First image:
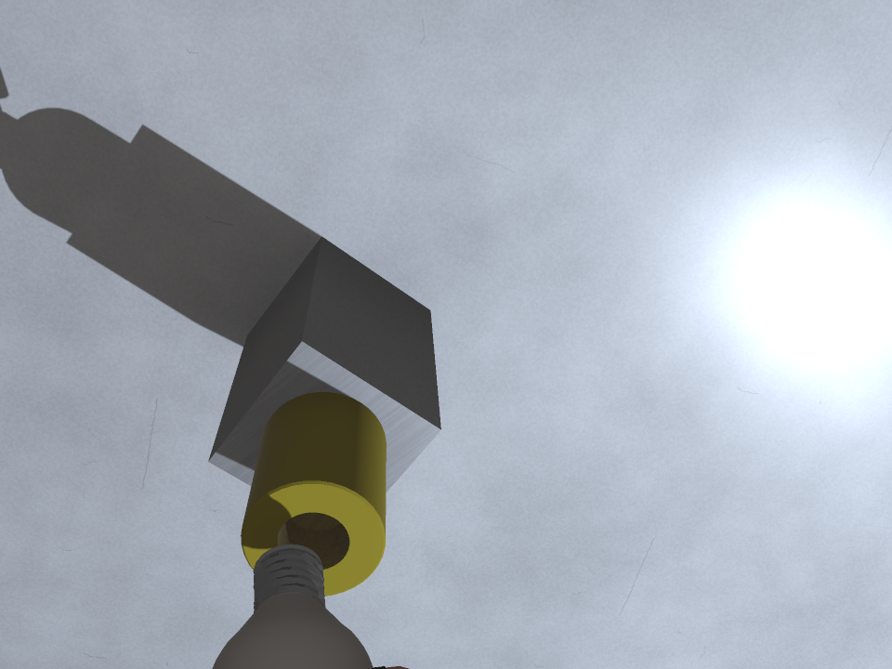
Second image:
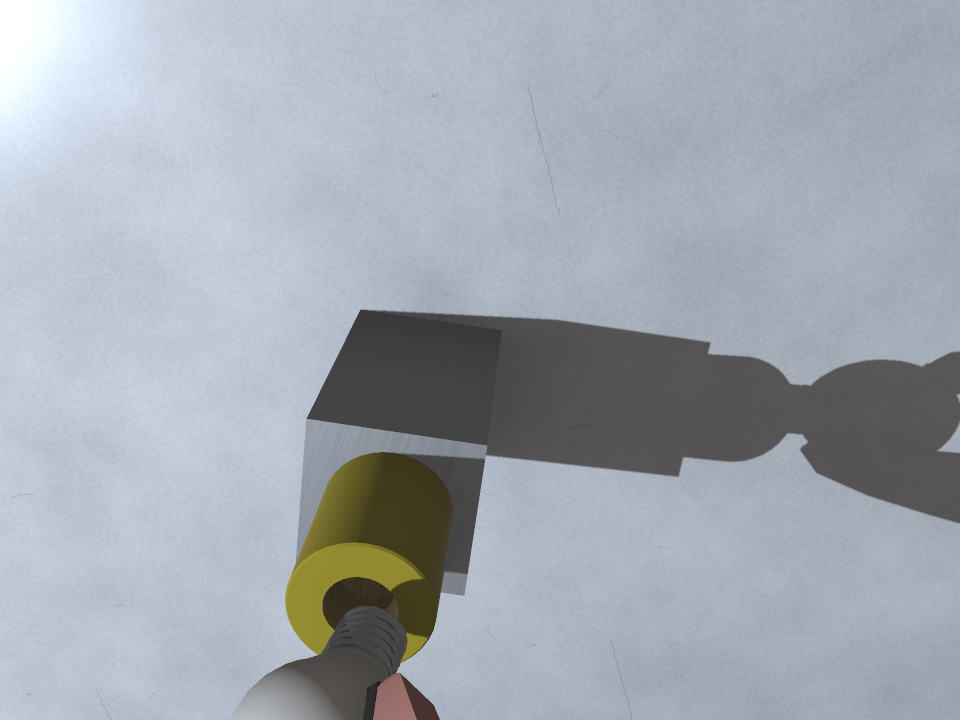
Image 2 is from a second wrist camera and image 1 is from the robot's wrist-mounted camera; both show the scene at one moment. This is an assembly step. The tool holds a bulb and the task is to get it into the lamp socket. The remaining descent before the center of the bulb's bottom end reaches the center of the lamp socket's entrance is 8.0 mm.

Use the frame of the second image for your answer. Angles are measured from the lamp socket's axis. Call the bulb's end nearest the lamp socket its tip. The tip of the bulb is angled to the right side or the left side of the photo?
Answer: It is angled to the right side.
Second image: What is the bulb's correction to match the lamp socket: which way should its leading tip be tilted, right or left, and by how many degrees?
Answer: Left, 8 degrees
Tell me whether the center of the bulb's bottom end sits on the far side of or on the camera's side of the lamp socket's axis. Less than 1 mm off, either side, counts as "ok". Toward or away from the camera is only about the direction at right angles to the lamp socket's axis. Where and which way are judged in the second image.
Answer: Camera's side
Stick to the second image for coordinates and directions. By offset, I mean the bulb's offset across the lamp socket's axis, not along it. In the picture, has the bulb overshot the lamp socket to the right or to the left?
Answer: It has overshot to the right.
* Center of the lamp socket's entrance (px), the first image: [313, 542]
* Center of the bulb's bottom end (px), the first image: [288, 568]
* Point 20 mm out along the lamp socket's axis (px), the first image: [304, 619]
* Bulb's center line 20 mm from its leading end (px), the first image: [291, 659]
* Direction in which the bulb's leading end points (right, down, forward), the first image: [-0.16, -0.51, 0.85]
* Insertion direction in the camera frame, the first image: [-0.05, -0.43, 0.90]
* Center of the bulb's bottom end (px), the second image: [373, 634]
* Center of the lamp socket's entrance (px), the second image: [360, 609]
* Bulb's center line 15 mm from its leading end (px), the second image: [343, 695]
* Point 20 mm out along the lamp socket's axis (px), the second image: [337, 689]
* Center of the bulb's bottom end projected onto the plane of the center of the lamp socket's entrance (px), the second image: [380, 604]
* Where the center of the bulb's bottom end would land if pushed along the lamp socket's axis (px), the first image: [292, 538]
